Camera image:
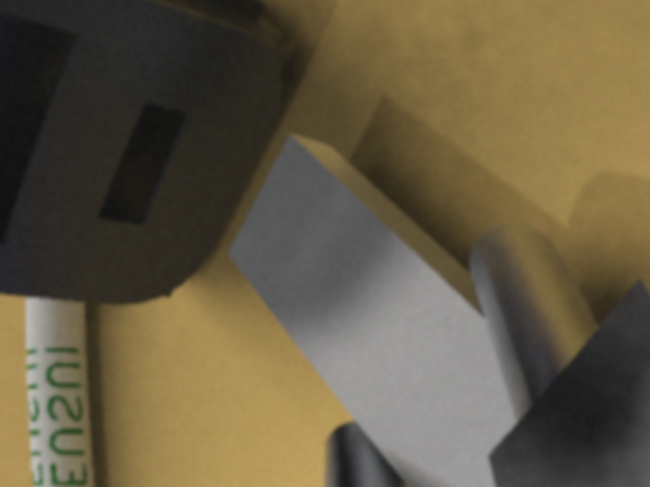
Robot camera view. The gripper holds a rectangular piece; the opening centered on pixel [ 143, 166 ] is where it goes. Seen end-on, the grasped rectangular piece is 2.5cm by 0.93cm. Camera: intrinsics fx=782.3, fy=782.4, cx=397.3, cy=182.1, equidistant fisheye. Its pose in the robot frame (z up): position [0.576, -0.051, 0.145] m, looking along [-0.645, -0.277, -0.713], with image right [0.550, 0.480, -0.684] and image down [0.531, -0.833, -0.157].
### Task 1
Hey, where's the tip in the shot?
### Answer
[278, 200]
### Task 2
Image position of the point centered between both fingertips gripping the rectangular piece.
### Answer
[435, 361]
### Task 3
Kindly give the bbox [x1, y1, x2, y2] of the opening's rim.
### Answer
[96, 102, 193, 225]
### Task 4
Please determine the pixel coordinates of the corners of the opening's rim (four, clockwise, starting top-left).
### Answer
[145, 102], [193, 114], [143, 225], [96, 218]
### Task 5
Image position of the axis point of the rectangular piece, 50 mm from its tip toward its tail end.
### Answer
[446, 383]
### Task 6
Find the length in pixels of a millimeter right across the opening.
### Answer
5.1
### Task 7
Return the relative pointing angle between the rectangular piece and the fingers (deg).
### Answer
33 degrees
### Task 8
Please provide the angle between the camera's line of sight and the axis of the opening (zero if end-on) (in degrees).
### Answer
37 degrees
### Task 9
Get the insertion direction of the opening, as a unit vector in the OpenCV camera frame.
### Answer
[-0.55, -0.53, 0.64]
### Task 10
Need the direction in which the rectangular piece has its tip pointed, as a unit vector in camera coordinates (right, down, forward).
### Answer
[-0.56, -0.49, 0.67]
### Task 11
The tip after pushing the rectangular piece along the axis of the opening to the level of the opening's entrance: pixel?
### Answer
[224, 132]
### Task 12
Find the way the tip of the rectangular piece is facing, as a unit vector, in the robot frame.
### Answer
[-1.00, -0.05, -0.02]
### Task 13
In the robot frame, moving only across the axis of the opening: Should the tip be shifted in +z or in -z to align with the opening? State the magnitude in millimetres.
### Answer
+z, 14 mm
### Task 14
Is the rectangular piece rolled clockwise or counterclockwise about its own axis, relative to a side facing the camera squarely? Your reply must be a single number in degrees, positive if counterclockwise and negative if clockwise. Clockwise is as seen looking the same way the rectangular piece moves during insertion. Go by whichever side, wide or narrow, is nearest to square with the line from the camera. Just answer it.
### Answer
27
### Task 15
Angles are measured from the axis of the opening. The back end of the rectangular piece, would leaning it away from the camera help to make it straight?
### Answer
Yes
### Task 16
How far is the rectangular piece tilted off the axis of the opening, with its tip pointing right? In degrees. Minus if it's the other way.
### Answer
-2
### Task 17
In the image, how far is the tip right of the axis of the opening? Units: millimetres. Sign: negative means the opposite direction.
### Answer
17
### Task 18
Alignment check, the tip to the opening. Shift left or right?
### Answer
Left
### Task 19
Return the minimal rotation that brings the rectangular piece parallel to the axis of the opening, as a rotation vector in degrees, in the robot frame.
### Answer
[0, 1, -3]
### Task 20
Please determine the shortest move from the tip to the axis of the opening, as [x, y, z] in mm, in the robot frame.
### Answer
[0.0, -11.0, 13.9]
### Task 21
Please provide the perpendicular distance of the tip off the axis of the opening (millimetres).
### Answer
18 mm
